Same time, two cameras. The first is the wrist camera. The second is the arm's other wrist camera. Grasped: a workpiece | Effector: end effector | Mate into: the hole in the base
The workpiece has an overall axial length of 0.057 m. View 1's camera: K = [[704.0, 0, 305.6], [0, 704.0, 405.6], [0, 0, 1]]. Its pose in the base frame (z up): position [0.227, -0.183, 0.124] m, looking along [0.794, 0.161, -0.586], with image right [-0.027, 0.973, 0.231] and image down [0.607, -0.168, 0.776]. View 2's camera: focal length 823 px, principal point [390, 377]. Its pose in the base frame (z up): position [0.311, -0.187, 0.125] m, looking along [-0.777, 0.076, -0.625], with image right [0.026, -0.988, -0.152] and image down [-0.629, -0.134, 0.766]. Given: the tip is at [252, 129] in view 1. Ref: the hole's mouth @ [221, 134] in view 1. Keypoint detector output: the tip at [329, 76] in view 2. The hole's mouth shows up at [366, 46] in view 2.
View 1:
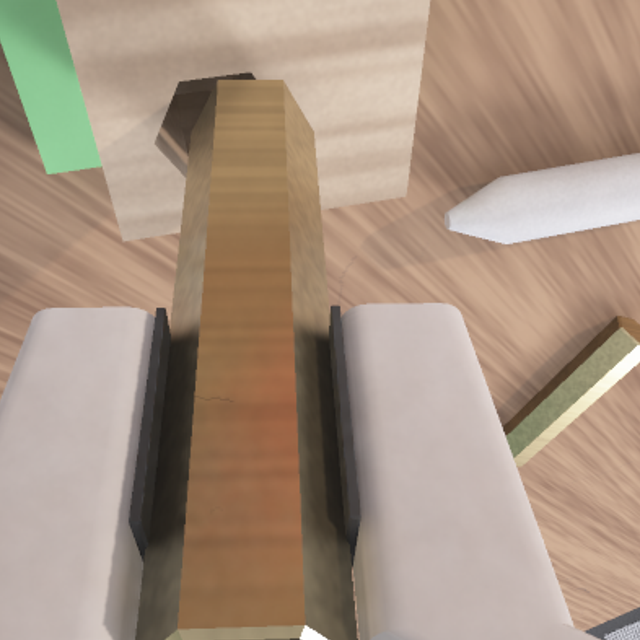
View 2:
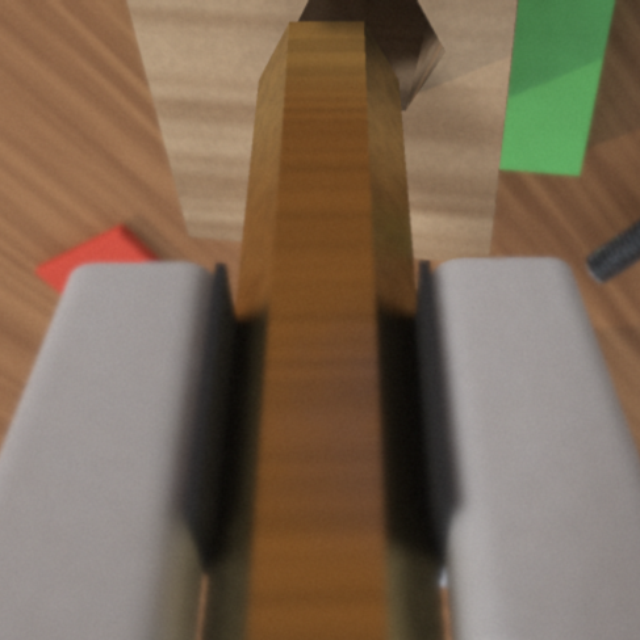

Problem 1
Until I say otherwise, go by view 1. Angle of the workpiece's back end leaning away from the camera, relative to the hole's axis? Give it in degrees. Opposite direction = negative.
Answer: -3

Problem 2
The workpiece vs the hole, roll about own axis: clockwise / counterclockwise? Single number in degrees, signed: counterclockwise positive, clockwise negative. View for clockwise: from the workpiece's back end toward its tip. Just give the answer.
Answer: -2

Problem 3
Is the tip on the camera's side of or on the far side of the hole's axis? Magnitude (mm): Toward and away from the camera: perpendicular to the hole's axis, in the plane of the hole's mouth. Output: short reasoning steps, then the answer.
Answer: View 1: tip at [252, 129], hole at [221, 134]
View 2: tip at [329, 76], hole at [366, 46]
Let g be the gap along the axis, d the offset away from view 1's camera, and s the offset to the right in view 1
s ≈ 3.4 mm
In view 1 it looks 0.4 mm out along the axis: 0.53 g + 0.85 d - 0.03 s = 0.4
In view 2 it looks 3.7 mm out along the axis: 0.51 g - 0.75 d + 0.43 s = 3.7
Solving: g = 2.7 mm, d = -1.1 mm
So: camera's side, 1.1 mm

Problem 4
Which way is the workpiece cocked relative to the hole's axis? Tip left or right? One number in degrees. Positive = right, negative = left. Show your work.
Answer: Tip at [252, 129]
50 mm back along its center line: [247, 562]
If it were straight, that would be at [396, 549]
The difference has a component of 144.0 px left
At about 15.65 px/mm, that's 144.0 / 15.65 = 9.2 mm
Its back end leans asin(9.2 / 50) = 11° that way, so its tip points right
So: 11
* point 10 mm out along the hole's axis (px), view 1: [237, 188]
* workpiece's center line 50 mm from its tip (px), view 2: [323, 577]
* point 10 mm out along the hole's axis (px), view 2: [346, 106]
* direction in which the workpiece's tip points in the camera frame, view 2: [-0.04, -0.79, 0.62]
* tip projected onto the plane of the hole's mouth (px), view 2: [334, 61]
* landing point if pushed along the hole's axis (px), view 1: [248, 115]

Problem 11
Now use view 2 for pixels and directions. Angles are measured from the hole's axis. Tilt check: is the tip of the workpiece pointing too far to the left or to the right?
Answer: left

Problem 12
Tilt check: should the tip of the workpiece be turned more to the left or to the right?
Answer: right

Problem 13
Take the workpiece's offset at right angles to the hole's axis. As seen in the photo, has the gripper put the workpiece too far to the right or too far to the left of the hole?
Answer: It has put it too far to the left.

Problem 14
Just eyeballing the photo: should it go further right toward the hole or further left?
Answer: It should go further right.
